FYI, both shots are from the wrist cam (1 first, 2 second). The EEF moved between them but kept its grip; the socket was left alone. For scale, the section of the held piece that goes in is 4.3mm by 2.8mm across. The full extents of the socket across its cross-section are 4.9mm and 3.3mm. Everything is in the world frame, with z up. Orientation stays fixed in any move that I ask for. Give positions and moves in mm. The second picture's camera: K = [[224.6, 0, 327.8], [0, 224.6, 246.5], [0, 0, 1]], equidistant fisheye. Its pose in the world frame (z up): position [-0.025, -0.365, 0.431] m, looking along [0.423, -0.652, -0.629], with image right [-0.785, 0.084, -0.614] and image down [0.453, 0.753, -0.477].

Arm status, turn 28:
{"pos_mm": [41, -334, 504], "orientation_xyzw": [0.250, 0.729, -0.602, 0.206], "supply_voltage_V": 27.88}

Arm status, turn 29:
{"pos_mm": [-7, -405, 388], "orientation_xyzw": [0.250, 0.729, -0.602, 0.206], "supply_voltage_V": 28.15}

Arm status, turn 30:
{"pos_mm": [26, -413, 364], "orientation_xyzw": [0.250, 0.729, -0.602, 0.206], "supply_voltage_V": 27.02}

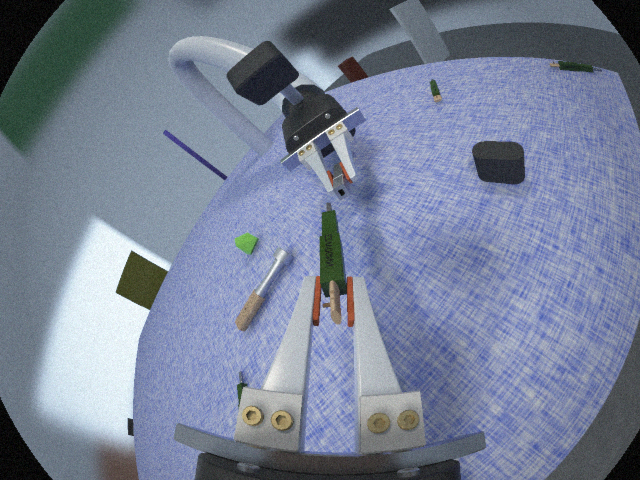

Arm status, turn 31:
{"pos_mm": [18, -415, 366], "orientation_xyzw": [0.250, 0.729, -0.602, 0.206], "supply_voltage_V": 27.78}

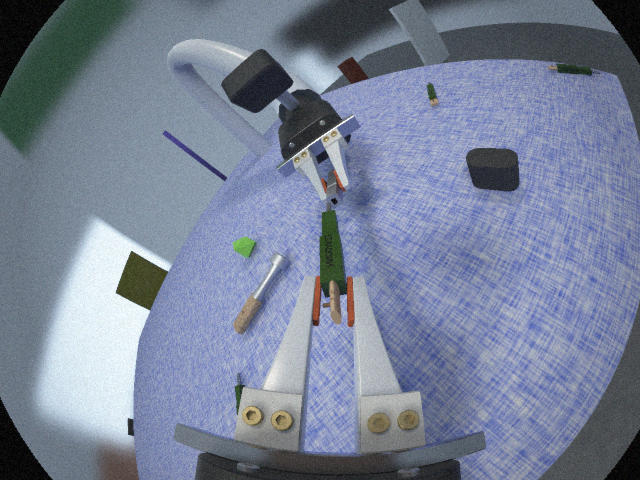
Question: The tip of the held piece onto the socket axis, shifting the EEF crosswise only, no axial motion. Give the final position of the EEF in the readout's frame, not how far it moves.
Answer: [16, -414, 363]
